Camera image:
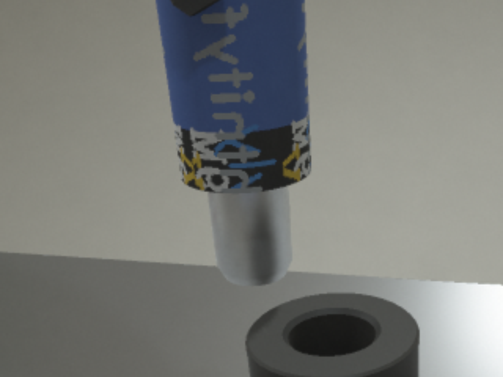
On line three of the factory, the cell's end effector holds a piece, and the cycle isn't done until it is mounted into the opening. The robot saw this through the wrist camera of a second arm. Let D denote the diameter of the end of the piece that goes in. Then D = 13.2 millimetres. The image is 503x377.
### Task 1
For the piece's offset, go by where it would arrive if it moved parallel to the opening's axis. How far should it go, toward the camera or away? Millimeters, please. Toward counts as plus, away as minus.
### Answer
+19 mm
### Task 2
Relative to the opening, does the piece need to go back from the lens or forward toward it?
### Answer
Forward toward the lens, 19 mm.
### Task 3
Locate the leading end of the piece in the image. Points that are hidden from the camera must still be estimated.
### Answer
(255, 272)
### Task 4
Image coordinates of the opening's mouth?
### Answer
(331, 330)
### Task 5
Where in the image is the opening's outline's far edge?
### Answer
(327, 310)
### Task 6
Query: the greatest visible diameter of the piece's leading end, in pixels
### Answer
62
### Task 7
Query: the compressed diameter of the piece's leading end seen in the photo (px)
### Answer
26
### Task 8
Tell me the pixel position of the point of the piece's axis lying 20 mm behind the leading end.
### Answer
(245, 156)
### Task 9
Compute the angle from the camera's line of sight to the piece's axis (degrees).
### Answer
65
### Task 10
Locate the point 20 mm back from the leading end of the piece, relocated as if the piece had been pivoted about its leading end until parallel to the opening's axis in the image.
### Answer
(240, 156)
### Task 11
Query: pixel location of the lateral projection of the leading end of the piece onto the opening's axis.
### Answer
(330, 318)
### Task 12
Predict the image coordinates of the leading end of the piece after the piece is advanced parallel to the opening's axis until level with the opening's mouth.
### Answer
(257, 283)
